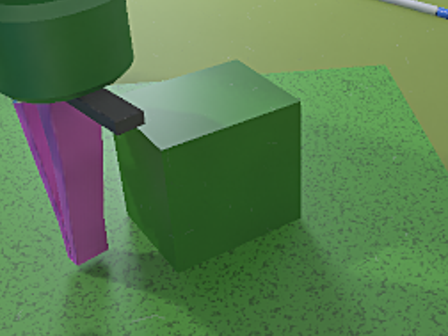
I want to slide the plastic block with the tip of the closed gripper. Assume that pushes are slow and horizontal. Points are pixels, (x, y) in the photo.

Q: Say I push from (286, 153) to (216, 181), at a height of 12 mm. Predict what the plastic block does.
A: It slides, and turns counterclockwise by about 10° (seen from above).
